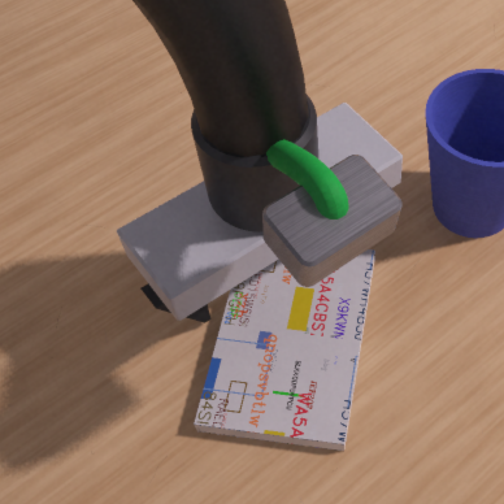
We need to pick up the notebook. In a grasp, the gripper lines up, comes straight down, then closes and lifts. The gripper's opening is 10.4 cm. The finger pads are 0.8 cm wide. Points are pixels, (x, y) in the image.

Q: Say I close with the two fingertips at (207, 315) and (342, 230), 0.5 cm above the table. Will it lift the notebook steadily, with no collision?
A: No
